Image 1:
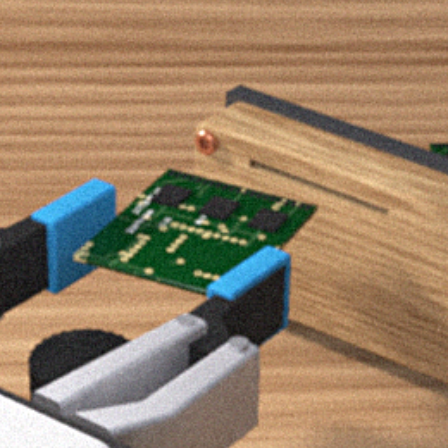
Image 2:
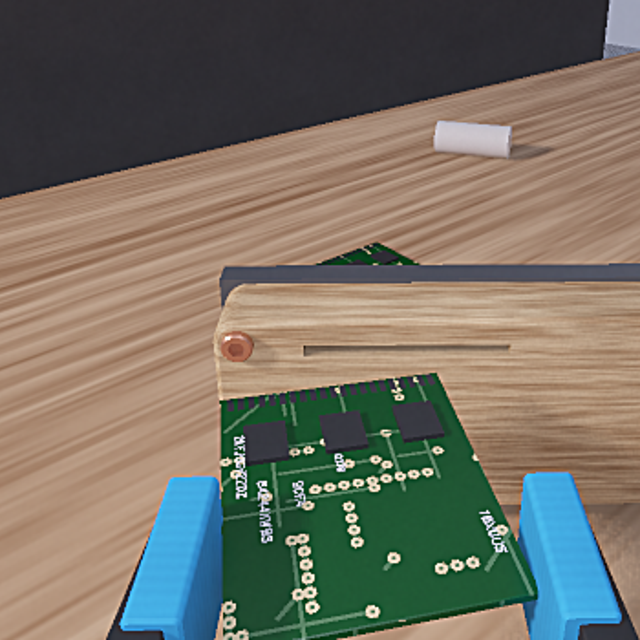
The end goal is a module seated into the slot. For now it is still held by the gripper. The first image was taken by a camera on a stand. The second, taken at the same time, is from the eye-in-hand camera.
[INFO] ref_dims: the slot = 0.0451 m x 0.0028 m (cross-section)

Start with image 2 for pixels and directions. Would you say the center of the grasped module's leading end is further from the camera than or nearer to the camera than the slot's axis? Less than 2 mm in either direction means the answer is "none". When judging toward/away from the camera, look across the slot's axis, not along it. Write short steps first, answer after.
Image 2: leading end at (331, 388), slot at (407, 350)
Image 1: leading end at (242, 189), slot at (317, 188)
Let g be the gap along the axis, d the offset away from image 2's camera, and s the offset to the right in image 2
s ≈ -15.9 mm
In image 2 it looks 6.3 mm out along the axis: 0.56 g + 0.82 d + 0.07 s = 6.3
In image 1 it looks -10.8 mm across the axis (down is positive): 0.71 d + 0.71 s = -10.8
Solving: g = 12.2 mm, d = 0.7 mm
So: none

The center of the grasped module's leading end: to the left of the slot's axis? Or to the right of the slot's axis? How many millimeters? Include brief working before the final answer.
Leading end at (331, 388), slot at (407, 350)
Gap along the axis ≈ 12.4 mm
Pushed straight in, it lands at (334, 353)
Its miss has a component of 73.2 px to the left
Scale that way ≈ 4.6 px/mm
Offset = 73.2 / 4.6 = 15.9 mm
So: left, 15.9 mm

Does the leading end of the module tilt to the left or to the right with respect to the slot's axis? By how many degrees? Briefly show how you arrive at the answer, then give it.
Leading end at (331, 388)
50 mm back along its center line: (383, 604)
If it were straight, that would be at (313, 612)
The difference has a component of 69.9 px to the right
At about 7.19 px/mm, that's 69.9 / 7.19 = 9.7 mm
Its back end leans asin(9.7 / 50) = 11° that way, so its leading end points to the left
So: left, 11 degrees

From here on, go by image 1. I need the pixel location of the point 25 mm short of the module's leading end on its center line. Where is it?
(202, 229)

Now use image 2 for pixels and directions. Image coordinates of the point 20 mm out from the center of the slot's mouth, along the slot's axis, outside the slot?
(412, 410)

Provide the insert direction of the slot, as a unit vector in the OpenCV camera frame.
[-0.02, -0.38, 0.92]

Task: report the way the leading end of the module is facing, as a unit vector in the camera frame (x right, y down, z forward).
[-0.21, -0.37, 0.90]

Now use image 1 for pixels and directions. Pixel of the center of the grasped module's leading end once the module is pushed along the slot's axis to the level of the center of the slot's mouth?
(269, 172)

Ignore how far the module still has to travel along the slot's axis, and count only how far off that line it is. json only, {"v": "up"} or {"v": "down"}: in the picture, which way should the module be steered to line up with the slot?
{"v": "down"}
